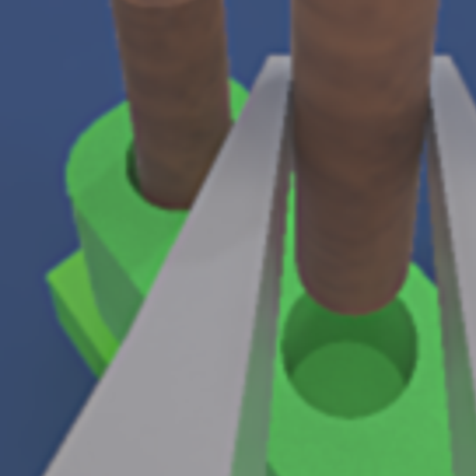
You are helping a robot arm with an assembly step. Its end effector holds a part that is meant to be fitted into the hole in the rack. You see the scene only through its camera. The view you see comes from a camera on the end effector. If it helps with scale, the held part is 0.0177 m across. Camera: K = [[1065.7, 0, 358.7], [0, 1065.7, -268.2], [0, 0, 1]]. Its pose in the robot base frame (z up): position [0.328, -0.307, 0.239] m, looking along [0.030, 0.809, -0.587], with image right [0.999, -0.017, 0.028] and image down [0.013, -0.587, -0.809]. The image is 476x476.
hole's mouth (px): [349, 342]
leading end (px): [352, 255]
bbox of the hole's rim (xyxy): [280, 274, 418, 419]
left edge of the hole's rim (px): [280, 338]
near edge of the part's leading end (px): [349, 315]
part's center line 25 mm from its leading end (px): [357, 161]
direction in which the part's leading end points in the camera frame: [-0.03, 0.81, 0.59]
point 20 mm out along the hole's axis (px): [352, 278]
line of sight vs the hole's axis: 24°
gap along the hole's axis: 1.87 cm
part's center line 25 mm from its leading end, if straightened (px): [357, 161]
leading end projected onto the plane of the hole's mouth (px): [349, 316]

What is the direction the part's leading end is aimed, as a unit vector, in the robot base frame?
[0.00, 0.00, -1.00]

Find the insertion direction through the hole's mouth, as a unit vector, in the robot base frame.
[0.00, 0.00, -1.00]

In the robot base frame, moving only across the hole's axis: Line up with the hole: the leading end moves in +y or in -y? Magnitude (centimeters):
-y, 0.41 cm

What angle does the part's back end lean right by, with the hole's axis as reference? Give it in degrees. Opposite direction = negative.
0

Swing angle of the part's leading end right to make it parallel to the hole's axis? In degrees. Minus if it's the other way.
0

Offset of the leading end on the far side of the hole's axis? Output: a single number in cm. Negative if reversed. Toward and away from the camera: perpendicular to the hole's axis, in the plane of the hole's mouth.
+0.41

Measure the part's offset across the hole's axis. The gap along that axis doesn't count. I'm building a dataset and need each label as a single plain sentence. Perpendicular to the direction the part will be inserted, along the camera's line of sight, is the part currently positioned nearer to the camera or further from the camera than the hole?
It is positioned further from the camera.
